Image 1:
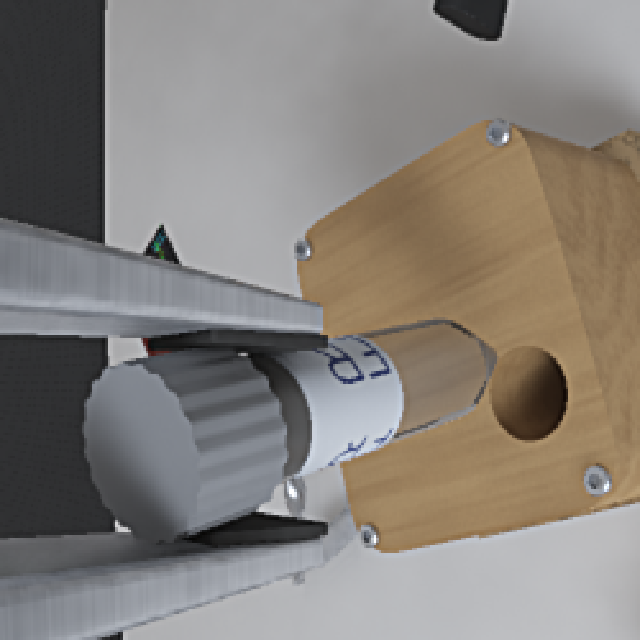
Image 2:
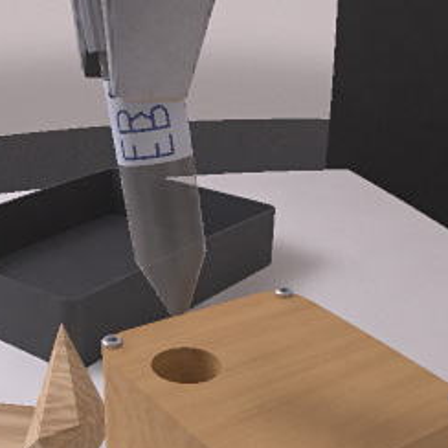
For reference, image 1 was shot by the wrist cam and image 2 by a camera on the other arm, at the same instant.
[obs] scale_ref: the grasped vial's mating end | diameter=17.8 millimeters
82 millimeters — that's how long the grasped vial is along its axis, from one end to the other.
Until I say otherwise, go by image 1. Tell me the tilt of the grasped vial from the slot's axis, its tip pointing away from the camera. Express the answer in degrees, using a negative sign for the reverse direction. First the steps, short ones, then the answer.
If it were straight, the grasped vial would be seen about 37° from end-on
It's seen about 31° from end-on
Its rear end leans 37 - 31 = 6° towards the camera, so its tip points away from the camera
Answer: +6
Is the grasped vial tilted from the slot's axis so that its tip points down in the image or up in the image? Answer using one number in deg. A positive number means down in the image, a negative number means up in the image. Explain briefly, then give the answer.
Tip at [487, 356]
50 mm back along its center line: [315, 405]
If it were straight, that would be at [282, 363]
The difference has a component of 43.8 px down in the image
At about 6.88 px/mm, that's 43.8 / 6.88 = 6.4 mm
Its rear end leans asin(6.4 / 50) = 7° that way, so its tip points up in the image
Answer: -7
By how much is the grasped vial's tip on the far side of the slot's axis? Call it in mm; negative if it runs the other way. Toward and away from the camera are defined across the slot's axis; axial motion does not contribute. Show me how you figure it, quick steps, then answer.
Image 1: tip at [487, 356], slot at [527, 393]
Image 2: tip at [179, 312], slot at [186, 364]
Let g be the gap along the axis, d the offset away from image 1's camera, and s the offset downward in image 1
s ≈ -7.6 mm
In image 1 it looks 7.0 mm out along the axis: 0.56 g + 0.82 d + 0.03 s = 7.0
In image 2 it looks 13.3 mm out along the axis: 0.86 g + 0.19 d + 0.48 s = 13.3
Solving: g = 20.9 mm, d = -5.5 mm
Answer: -5.5
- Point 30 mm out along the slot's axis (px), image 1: [435, 401]
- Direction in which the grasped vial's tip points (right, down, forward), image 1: [0.67, -0.18, 0.72]
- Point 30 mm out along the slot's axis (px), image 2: [189, 266]
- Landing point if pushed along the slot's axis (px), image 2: [177, 381]
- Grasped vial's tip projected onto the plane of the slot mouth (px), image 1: [547, 355]
